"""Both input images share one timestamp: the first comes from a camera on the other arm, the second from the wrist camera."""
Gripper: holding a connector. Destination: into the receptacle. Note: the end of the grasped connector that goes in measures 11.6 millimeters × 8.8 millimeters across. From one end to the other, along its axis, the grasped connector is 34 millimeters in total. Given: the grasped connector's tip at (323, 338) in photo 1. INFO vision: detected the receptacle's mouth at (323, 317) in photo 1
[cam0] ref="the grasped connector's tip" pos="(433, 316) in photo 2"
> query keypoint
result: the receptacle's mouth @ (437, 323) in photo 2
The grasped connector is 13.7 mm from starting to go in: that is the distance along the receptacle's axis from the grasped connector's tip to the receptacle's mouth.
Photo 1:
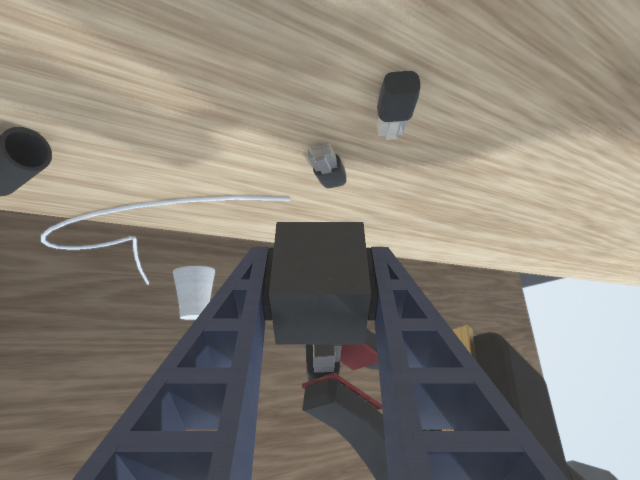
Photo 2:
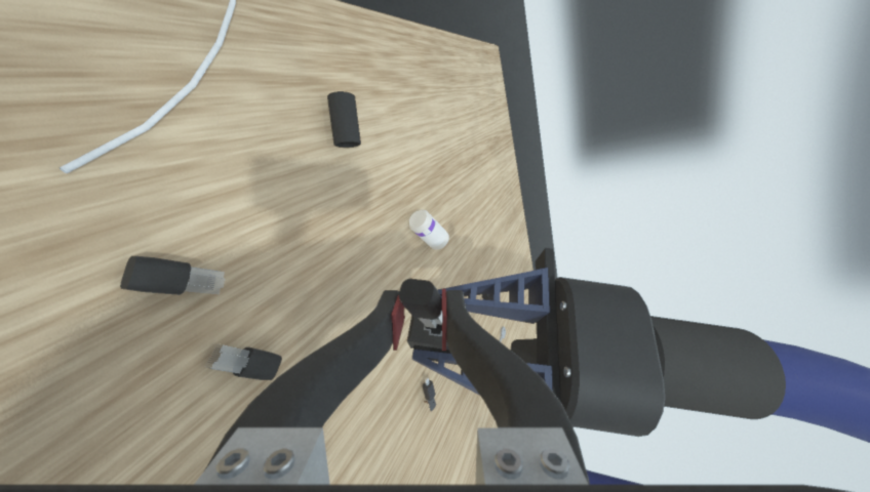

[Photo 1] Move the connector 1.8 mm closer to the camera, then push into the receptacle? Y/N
No. Tilt the connector's back end 10° closer to the camera, pivoting on its tip. Twist it 3° counterclockwise, as seen from its back end. Then make that move, and slide it straight in.

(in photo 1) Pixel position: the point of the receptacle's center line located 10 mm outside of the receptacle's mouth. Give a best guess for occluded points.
(323, 337)

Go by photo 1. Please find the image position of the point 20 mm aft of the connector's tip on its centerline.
(322, 360)

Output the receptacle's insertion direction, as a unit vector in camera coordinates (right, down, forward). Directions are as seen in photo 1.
[0.00, -0.71, -0.70]

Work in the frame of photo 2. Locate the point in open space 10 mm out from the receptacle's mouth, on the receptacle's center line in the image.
(436, 318)

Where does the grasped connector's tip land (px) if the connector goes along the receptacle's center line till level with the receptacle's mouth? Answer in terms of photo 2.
(433, 323)

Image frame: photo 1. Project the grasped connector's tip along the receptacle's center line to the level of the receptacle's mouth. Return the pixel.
(324, 312)
